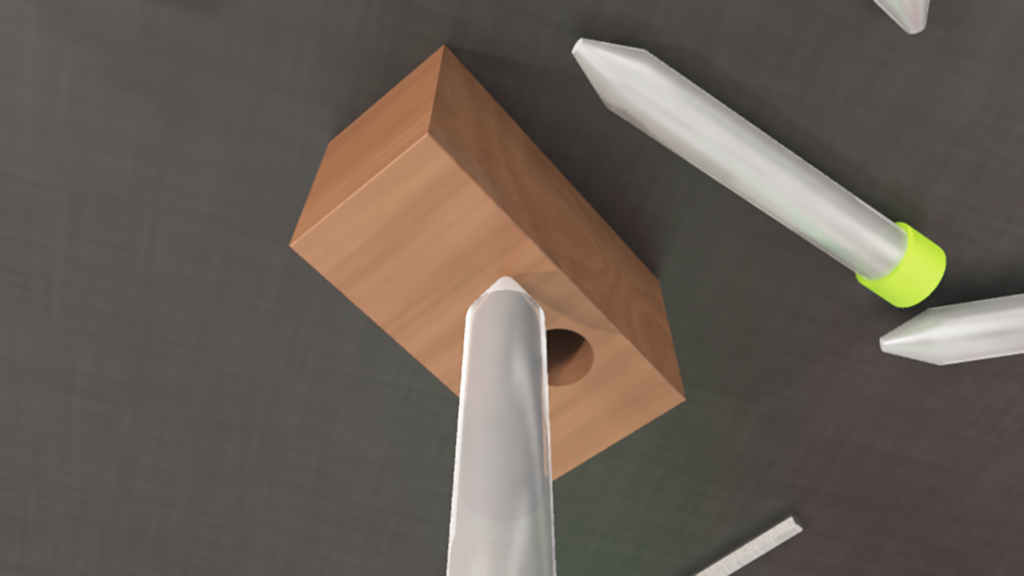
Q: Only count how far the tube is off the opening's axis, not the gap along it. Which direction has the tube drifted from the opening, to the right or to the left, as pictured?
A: It has drifted to the left.
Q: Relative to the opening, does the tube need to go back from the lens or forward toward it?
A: Back from the lens, 20.4 mm.
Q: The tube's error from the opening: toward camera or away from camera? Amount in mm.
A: Toward camera, 20.4 mm.
